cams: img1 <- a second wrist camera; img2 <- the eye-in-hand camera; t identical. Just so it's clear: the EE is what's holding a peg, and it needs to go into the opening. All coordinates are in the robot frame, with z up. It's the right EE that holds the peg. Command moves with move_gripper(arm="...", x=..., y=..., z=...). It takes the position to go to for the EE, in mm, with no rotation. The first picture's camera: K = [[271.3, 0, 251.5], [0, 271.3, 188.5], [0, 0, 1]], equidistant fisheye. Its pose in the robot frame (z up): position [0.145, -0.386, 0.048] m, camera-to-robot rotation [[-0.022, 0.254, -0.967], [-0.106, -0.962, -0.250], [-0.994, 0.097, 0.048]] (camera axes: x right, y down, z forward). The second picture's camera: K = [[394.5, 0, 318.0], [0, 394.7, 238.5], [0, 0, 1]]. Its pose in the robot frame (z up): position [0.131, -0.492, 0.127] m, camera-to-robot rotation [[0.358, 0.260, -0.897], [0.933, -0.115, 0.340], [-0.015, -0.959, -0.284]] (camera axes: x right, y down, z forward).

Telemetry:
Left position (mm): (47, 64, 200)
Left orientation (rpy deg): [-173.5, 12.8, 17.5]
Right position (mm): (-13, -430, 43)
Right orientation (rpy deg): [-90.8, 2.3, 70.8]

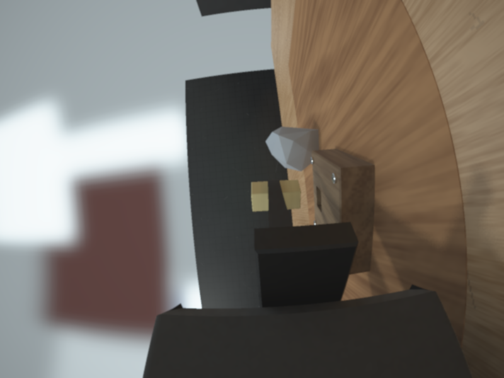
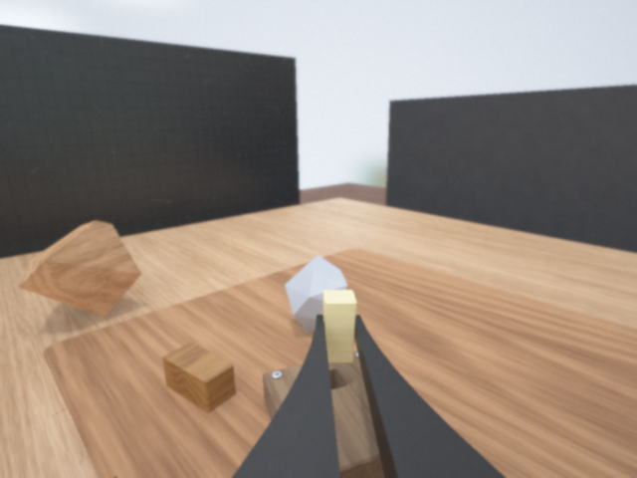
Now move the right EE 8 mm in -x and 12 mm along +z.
move_gripper(arm="right", x=-21, y=-430, z=55)
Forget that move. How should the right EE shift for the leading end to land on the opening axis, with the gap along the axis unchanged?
move_gripper(arm="right", x=-13, y=-434, z=43)
